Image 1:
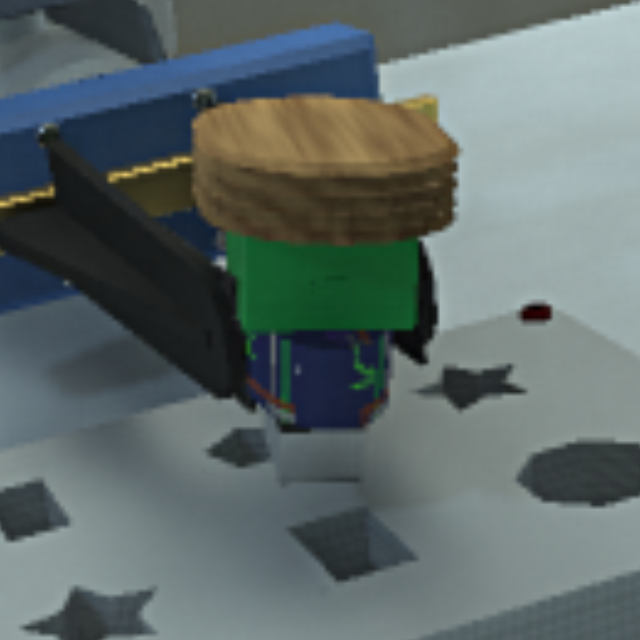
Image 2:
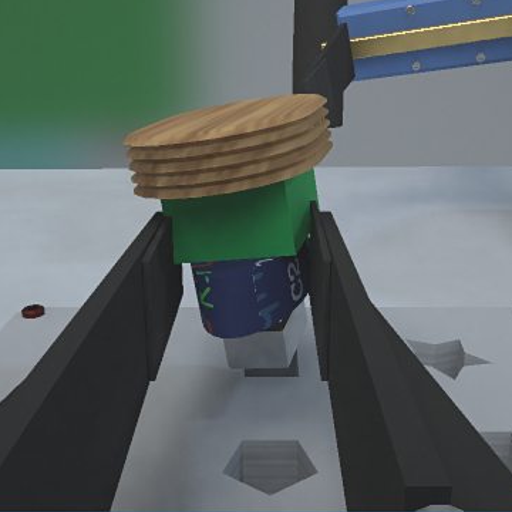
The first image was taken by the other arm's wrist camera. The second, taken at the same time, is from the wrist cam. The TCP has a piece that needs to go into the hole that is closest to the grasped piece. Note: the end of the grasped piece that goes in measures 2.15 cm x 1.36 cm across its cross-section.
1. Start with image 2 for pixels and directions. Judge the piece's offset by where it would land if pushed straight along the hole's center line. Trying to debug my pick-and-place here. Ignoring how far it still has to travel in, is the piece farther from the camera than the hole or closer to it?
Closer
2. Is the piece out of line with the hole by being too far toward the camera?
Yes
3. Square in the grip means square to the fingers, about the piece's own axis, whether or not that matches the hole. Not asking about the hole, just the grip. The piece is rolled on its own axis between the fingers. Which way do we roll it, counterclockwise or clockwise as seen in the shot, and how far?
Counterclockwise, 14°
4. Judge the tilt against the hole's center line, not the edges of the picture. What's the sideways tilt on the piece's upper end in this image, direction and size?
Left, 9°
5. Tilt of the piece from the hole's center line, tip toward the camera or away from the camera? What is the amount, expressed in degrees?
0 degrees
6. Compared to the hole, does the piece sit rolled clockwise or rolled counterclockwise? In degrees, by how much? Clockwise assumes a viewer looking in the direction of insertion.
clockwise, 14 degrees
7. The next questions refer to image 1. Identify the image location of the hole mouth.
[351, 543]
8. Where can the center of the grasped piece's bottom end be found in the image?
[311, 459]
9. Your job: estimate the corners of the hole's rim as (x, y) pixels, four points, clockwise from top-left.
[287, 528], [364, 506], [419, 558], [338, 583]
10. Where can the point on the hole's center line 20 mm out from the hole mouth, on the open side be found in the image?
[338, 431]
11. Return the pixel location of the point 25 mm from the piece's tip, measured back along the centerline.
[316, 313]
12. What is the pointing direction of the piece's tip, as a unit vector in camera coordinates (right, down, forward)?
[0.00, 0.90, 0.43]
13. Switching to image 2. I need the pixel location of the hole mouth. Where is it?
[270, 356]
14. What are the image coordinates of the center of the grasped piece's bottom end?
[270, 346]
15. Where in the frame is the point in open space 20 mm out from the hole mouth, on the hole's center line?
[270, 282]
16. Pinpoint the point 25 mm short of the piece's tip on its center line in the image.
[252, 244]
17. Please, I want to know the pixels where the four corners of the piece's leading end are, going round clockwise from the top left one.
[255, 328], [306, 325], [288, 367], [231, 369]
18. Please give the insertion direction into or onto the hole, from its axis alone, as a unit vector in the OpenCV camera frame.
[0.00, 0.97, 0.25]
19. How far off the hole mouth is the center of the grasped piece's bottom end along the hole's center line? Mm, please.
9.4 mm
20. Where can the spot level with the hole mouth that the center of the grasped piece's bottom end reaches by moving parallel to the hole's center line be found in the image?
[270, 383]
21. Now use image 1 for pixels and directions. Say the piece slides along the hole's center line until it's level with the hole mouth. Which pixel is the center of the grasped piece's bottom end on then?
[317, 509]
